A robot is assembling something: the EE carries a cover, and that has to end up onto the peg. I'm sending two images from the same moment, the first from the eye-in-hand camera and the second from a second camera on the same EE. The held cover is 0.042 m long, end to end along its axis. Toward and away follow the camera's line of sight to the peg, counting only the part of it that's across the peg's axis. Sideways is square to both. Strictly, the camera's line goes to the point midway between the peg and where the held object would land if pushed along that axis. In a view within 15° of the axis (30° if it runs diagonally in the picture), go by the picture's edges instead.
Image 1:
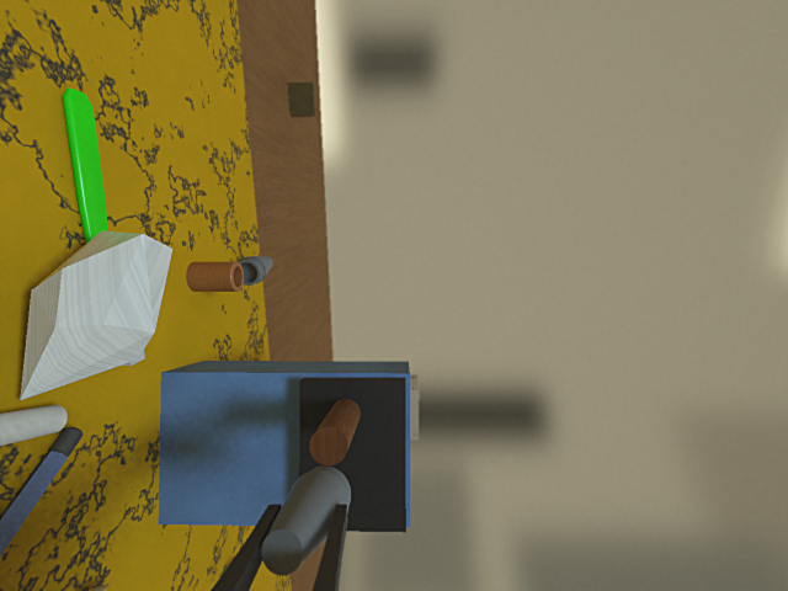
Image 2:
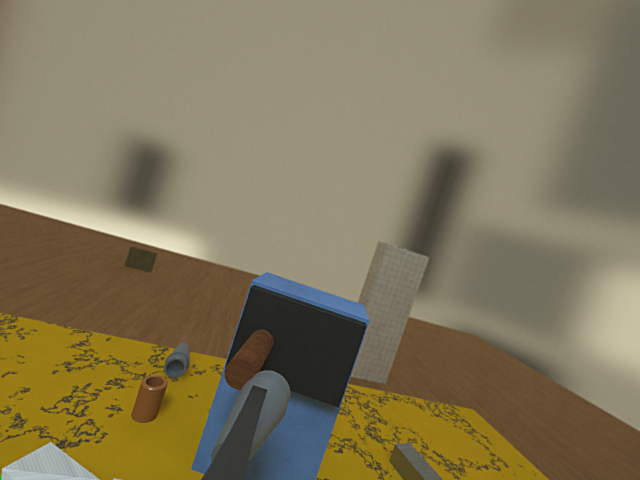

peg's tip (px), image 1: [328, 446]
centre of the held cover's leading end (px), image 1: [324, 493]
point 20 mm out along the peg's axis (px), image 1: [317, 468]
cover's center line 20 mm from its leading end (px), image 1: [308, 516]
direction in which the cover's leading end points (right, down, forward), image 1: [0.10, 0.15, 0.98]
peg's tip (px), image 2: [239, 374]
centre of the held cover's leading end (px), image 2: [269, 391]
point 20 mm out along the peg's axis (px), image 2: [225, 396]
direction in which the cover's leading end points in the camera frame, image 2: [0.18, -0.06, 0.98]
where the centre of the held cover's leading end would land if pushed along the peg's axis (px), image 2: [271, 386]
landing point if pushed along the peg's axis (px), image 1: [327, 488]
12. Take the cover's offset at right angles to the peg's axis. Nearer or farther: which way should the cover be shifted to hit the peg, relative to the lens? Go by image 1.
Nearer
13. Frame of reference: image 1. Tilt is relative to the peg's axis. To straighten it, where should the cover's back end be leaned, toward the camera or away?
It should be leaned away from the camera.
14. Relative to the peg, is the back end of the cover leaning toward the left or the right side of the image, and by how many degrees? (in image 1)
Toward the left side, 7 degrees
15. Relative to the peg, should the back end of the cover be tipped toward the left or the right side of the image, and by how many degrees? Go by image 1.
Toward the right side, 7 degrees
